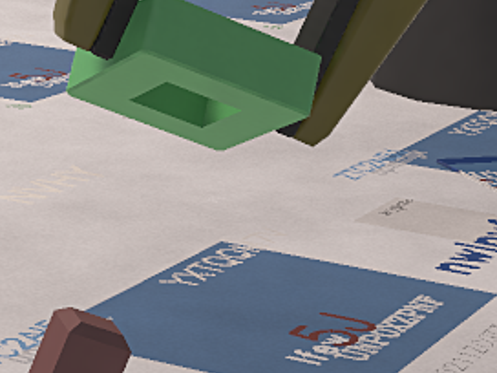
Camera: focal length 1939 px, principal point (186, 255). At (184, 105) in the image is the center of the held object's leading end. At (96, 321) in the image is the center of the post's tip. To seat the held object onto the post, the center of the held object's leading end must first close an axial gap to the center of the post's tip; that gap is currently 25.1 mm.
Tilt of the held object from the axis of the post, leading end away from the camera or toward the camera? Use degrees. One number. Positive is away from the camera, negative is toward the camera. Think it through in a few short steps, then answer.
If it were straight, the held object would be seen about 84° from end-on
It's seen about 109° from end-on
Its rear end leans 109 - 84 = 25° away from the camera, so its leading end points toward the camera
=> -25
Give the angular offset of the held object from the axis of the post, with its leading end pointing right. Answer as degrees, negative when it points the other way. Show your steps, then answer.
Leading end at (184, 105)
10 mm back along its center line: (203, 19)
If it were straight, that would be at (221, 17)
The difference has a component of 15.8 px left
At about 9.41 px/mm, that's 15.8 / 9.41 = 1.7 mm
Its rear end leans asin(1.7 / 10) = 10° that way, so its leading end points right
=> 10
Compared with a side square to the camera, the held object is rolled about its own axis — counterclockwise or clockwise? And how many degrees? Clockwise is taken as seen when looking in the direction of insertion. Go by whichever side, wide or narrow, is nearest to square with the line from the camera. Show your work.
Across its leading end, its midline runs from (101, 73) to (265, 136)
Square to the camera, that would run from (92, 84) to (277, 126)
So it's rolled about 24° counterclockwise
=> Counterclockwise, 24°
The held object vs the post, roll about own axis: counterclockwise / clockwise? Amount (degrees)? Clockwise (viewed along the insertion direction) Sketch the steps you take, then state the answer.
Across its leading end, its midline runs from (101, 73) to (265, 136)
Matched to the post, that would run from (99, 74) to (267, 135)
So it's rolled about 2° counterclockwise
=> Counterclockwise, 2°
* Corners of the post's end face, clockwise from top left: (70, 306), (111, 320), (123, 335), (81, 321)
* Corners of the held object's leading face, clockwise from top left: (62, 94), (143, 51), (312, 117), (221, 153)
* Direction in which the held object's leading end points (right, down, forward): [-0.21, 0.94, -0.26]
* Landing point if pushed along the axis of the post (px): (95, 318)
